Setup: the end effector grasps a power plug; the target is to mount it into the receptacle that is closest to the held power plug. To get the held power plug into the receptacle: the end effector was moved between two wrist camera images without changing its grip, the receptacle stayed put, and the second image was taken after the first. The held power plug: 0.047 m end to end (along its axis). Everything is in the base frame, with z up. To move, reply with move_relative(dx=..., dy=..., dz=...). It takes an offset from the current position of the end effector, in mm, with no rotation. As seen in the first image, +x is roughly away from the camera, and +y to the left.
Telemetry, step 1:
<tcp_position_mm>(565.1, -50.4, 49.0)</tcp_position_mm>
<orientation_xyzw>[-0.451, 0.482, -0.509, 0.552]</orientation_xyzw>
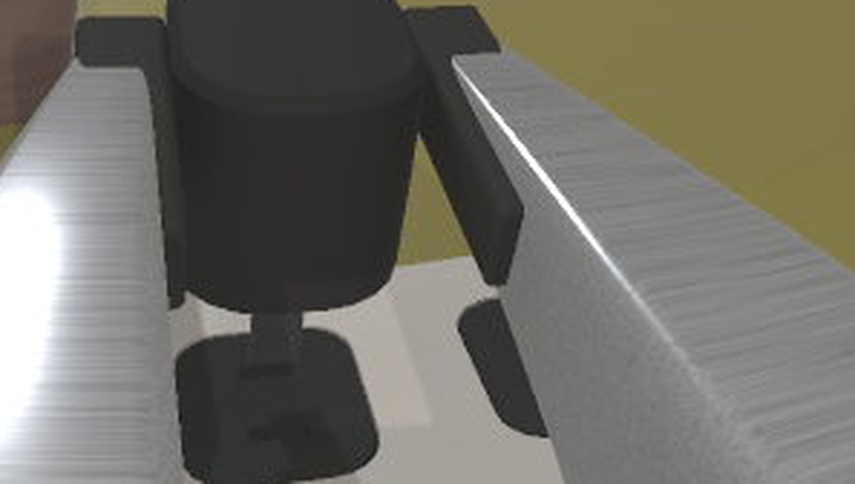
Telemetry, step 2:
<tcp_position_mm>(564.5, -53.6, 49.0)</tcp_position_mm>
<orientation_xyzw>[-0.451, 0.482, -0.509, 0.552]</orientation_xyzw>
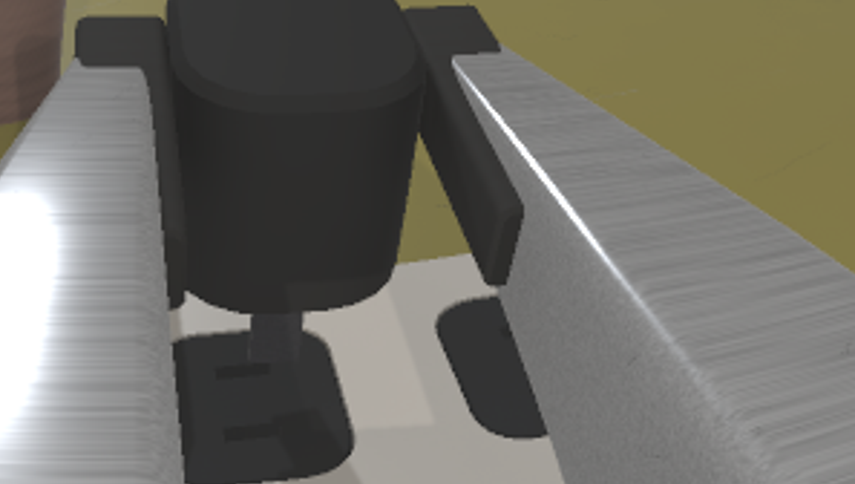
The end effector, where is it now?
(564.5, -53.6, 49.0)
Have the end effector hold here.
move_relative(dx=0.0, dy=0.0, dz=0.0)
